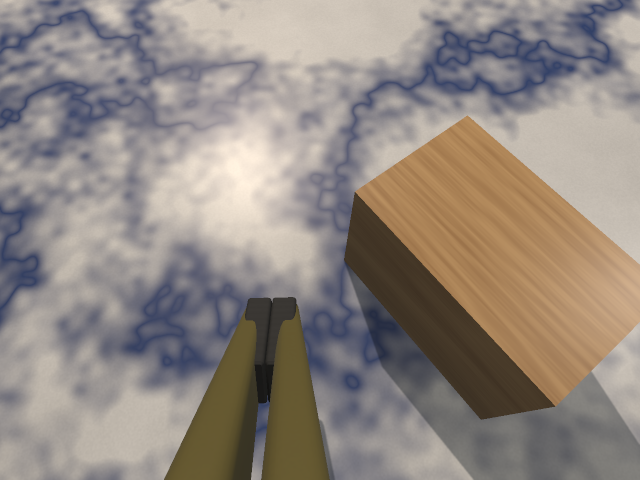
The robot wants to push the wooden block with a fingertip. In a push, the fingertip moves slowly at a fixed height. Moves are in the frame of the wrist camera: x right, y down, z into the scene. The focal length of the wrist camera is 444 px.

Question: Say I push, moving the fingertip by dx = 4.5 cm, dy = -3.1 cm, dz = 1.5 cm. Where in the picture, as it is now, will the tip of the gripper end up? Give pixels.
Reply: (429, 203)

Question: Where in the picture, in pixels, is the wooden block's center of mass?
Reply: (474, 272)

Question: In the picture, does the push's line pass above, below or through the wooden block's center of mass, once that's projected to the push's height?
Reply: Above it

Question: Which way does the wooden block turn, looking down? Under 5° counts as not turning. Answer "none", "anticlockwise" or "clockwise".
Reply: clockwise

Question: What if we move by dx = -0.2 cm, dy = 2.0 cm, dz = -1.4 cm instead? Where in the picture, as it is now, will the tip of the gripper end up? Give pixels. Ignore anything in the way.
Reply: (259, 414)

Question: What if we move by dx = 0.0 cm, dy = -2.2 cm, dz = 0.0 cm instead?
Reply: (273, 231)
